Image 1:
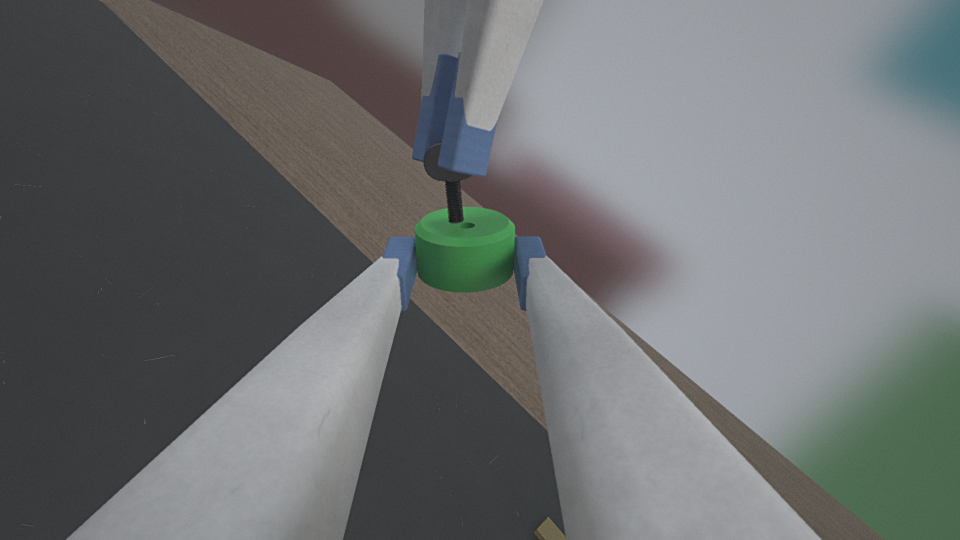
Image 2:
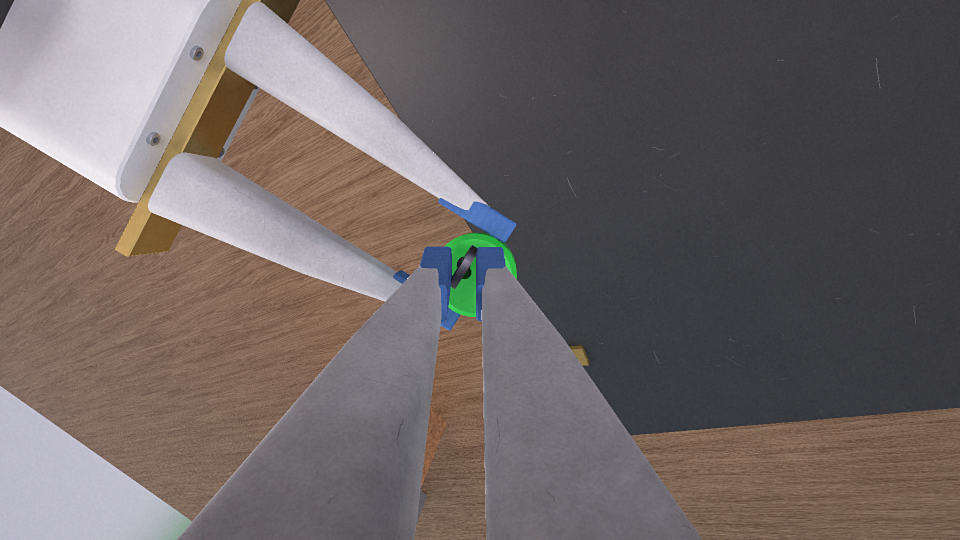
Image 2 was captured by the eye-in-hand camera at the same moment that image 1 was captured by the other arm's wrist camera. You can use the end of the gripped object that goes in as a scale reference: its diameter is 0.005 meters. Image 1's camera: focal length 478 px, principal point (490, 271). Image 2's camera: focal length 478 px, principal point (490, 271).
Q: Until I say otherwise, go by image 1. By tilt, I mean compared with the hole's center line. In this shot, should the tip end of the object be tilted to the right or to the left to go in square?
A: It should be tilted to the left.

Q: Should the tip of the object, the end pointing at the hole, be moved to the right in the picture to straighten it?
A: No

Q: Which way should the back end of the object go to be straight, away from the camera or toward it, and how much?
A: Toward the camera, 4 degrees.

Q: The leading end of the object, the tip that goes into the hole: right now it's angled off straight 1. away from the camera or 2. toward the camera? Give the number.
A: 2

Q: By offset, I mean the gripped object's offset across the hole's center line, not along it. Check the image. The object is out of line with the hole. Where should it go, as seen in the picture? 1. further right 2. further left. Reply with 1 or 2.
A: 1

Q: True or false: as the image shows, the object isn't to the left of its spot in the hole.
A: False

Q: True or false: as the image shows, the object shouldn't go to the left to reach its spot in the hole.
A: True

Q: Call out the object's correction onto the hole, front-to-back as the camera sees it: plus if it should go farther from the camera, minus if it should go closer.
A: +2 mm

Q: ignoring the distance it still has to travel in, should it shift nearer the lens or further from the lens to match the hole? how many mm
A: further from the lens, 2 mm
